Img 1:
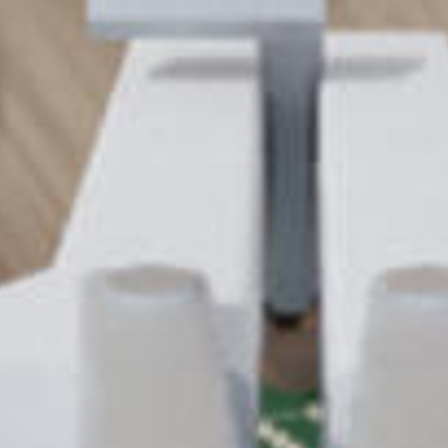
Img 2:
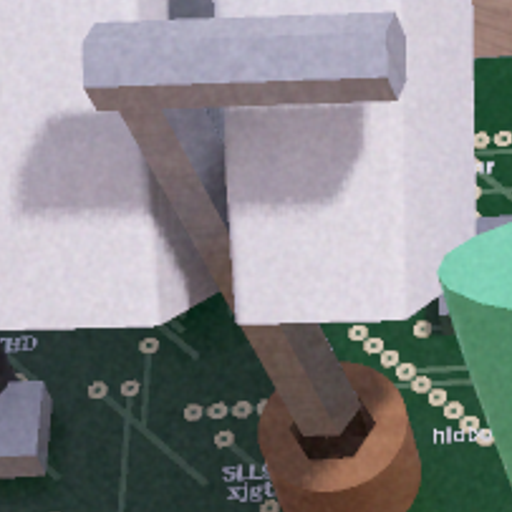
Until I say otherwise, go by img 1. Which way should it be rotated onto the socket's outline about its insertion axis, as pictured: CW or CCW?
CCW
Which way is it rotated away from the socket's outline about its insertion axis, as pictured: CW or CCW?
CW
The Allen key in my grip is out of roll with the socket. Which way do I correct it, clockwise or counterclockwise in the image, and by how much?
Counterclockwise, by 5°.
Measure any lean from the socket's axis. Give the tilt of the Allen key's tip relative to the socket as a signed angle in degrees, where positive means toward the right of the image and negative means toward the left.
-5°
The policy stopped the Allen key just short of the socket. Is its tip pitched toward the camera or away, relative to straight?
Its tip is pitched toward the camera.
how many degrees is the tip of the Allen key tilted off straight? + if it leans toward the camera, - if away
+2°
